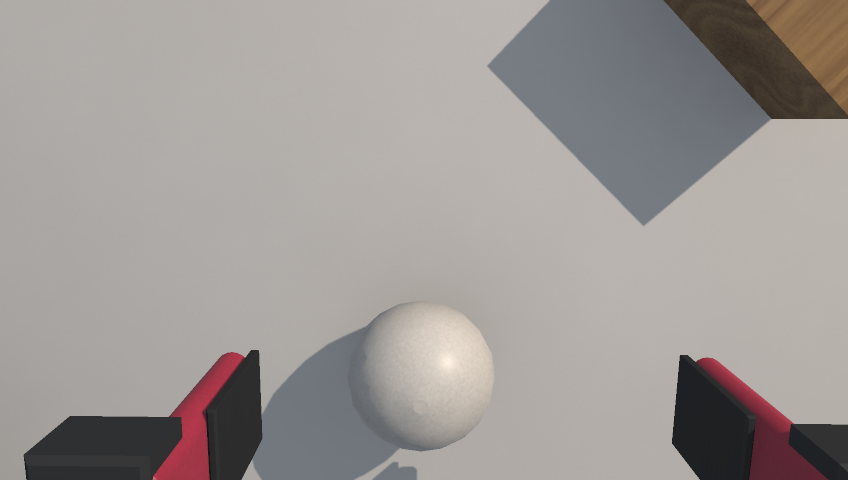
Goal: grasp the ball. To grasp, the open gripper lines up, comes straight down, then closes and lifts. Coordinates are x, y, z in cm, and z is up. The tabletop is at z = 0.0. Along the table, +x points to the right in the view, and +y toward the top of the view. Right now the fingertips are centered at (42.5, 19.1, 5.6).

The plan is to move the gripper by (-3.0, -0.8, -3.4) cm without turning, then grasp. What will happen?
It's held firmly, and lifts cleanly.

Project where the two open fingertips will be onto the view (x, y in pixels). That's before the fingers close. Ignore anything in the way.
(179, 366) and (506, 370)

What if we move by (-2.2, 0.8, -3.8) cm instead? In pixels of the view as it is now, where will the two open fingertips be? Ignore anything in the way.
(212, 305) and (537, 309)

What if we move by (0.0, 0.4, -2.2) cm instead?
(283, 341) and (640, 345)

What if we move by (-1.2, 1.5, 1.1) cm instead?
(179, 345) and (639, 350)

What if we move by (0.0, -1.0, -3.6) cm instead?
(296, 373) and (619, 377)

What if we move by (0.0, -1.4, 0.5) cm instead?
(258, 468) and (679, 473)

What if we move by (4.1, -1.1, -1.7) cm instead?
(455, 408) and (818, 412)
